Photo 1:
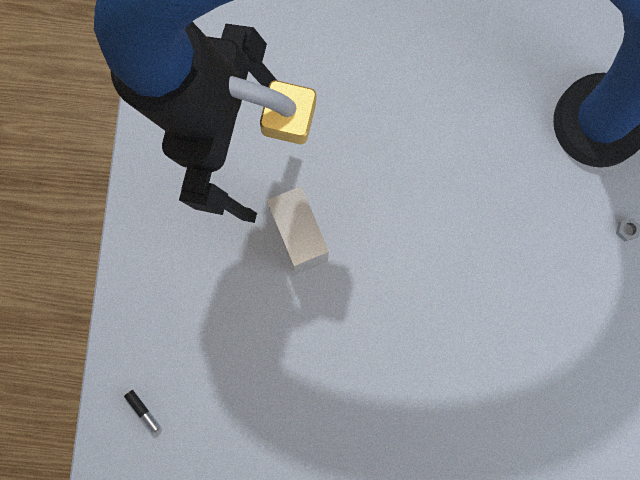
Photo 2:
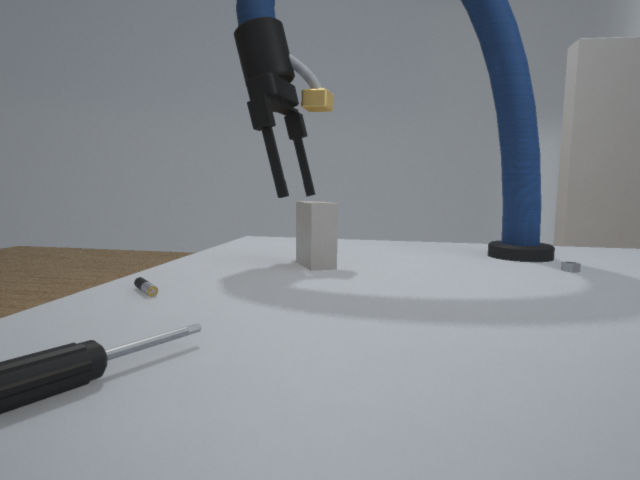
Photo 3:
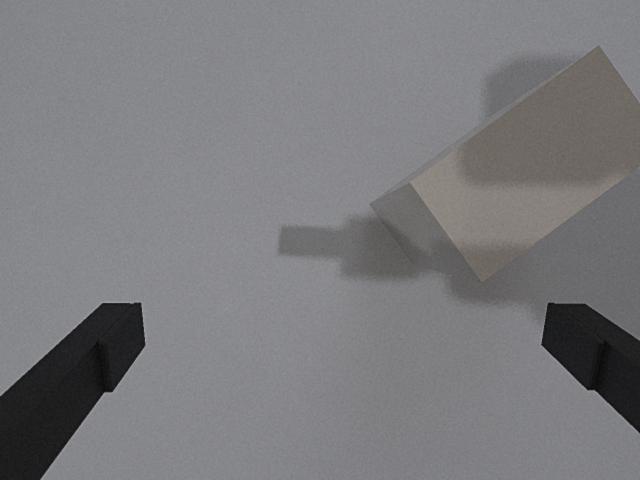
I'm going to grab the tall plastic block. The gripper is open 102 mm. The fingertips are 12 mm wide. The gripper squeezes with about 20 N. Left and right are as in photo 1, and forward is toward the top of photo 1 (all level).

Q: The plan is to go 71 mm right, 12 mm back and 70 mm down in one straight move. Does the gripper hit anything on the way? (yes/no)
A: yes
